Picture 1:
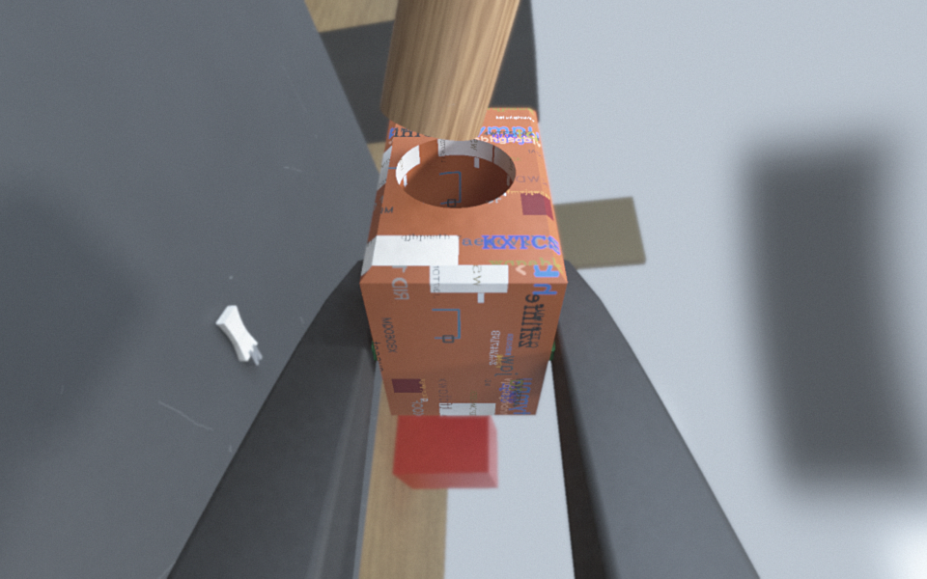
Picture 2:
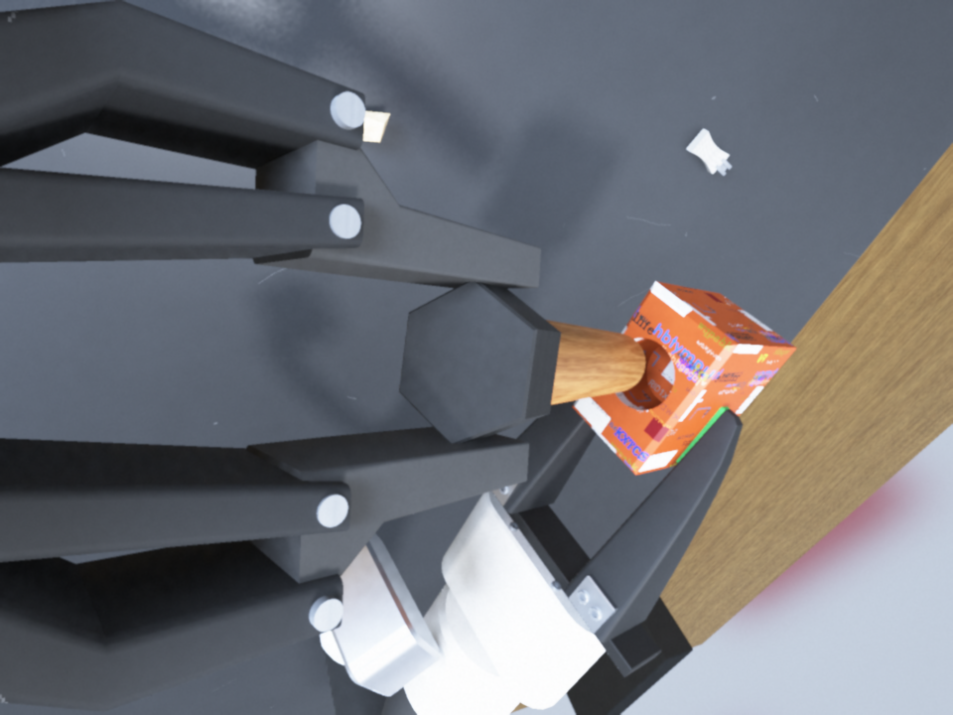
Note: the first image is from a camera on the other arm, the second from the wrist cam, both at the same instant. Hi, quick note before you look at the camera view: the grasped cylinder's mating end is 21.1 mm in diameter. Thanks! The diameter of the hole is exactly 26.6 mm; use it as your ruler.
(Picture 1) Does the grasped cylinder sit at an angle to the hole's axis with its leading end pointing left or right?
left
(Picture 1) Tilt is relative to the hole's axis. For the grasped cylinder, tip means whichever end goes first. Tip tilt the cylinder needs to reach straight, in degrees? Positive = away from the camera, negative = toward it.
+11.6°
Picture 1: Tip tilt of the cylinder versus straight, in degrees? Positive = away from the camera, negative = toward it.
-11.6°
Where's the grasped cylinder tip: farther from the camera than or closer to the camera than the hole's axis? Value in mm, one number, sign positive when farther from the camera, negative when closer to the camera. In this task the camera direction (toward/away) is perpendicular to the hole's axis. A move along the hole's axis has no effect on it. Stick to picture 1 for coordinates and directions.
1.6
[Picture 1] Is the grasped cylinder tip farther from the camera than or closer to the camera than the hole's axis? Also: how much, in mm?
farther, 1.6 mm
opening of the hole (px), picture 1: (456, 169)
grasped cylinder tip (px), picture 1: (431, 118)
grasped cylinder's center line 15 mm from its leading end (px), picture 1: (448, 41)
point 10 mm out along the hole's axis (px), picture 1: (455, 129)
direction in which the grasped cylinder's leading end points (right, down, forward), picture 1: [-0.26, 0.78, 0.57]
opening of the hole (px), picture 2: (640, 374)
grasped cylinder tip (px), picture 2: (615, 362)
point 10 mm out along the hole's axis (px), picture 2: (625, 374)
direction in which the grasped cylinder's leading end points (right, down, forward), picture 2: [0.48, 0.01, 0.88]
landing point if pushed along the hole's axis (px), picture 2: (633, 362)
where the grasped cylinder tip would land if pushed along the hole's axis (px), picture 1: (433, 166)
